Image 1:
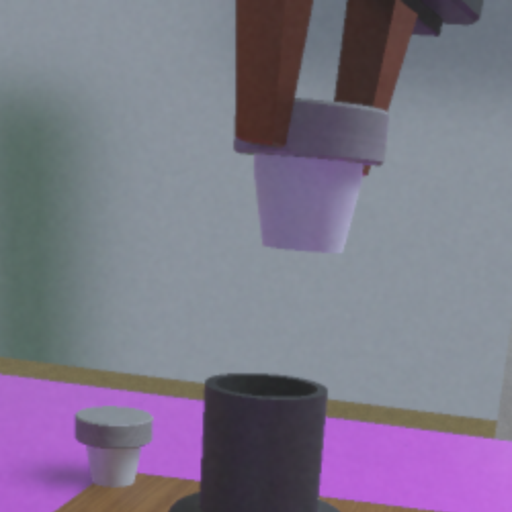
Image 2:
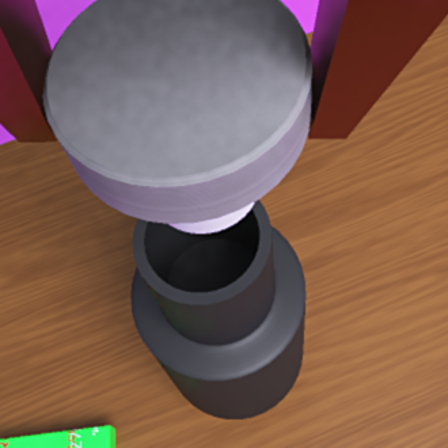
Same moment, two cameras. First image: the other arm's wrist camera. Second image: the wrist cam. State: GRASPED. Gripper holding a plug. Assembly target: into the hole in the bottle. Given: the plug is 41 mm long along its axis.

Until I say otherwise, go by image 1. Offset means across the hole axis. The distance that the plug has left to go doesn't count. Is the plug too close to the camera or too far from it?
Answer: Too far
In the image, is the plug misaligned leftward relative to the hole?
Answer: No
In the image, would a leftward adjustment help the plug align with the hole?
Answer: Yes
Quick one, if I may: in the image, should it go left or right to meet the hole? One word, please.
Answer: left
